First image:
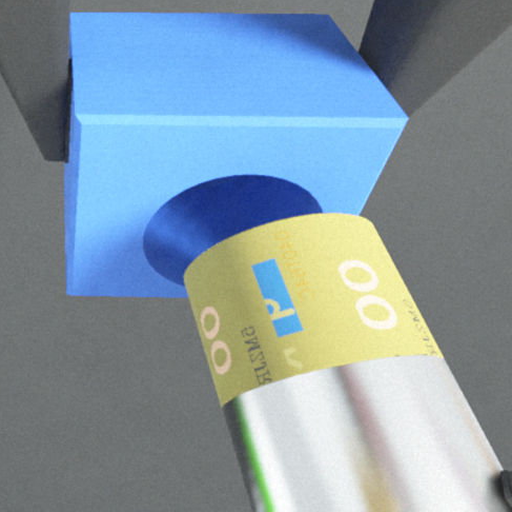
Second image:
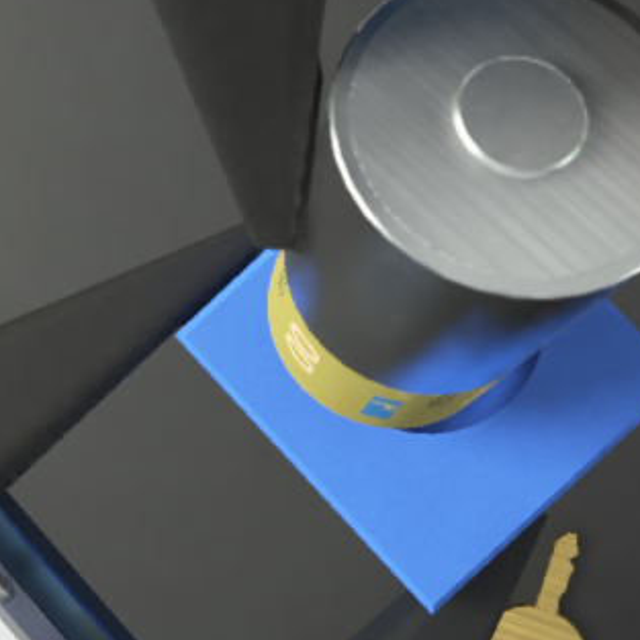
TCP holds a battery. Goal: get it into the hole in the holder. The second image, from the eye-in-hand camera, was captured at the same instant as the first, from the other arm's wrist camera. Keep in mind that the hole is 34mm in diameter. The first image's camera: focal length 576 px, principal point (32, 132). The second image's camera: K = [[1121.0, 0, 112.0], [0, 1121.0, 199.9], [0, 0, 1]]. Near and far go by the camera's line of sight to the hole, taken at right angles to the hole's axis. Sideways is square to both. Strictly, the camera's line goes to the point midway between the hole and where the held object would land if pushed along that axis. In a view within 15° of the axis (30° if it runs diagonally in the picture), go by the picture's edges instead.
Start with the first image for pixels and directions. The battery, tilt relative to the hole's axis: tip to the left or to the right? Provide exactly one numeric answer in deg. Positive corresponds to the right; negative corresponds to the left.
-2

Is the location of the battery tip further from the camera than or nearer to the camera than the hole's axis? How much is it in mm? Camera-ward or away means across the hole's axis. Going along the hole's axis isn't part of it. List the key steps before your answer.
Tip at (275, 257), hole at (231, 238)
Gap along the axis ≈ 7.9 mm
Pushed straight in, it lands at (262, 223)
Its miss has a component of 6.2 px nearer to the camera
Scale that way ≈ 3.4 px/mm
Offset = 6.2 / 3.4 = 1.8 mm
Final answer: Nearer, 1.8 mm

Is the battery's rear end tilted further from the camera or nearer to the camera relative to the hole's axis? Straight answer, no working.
Further

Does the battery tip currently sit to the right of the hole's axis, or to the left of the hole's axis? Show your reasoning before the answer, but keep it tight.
Tip at (275, 257), hole at (231, 238)
Gap along the axis ≈ 7.9 mm
Pushed straight in, it lands at (262, 223)
Its miss has a component of 34.5 px to the right
Scale that way ≈ 5.49 px/mm
Offset = 34.5 / 5.49 = 6.3 mm
Final answer: Right
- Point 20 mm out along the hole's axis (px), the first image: (260, 331)
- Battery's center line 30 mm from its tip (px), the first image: (351, 446)
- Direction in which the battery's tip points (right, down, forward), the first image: [-0.13, -0.80, 0.59]
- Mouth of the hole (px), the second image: (424, 315)
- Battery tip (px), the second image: (385, 310)
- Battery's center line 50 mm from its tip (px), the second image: (483, 168)
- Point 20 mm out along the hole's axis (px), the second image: (449, 316)
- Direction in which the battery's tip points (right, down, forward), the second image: [0.03, 0.37, 0.93]
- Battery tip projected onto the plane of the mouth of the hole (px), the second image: (379, 310)

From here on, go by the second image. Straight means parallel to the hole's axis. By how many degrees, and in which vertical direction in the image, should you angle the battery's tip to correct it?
16° up

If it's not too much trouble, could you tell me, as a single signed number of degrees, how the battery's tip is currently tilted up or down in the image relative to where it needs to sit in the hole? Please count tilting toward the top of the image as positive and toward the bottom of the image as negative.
-16°

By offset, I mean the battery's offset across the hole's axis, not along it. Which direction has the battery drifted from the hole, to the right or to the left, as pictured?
It has drifted to the left.

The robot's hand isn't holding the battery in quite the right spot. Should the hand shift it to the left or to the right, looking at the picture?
It should shift it to the right.
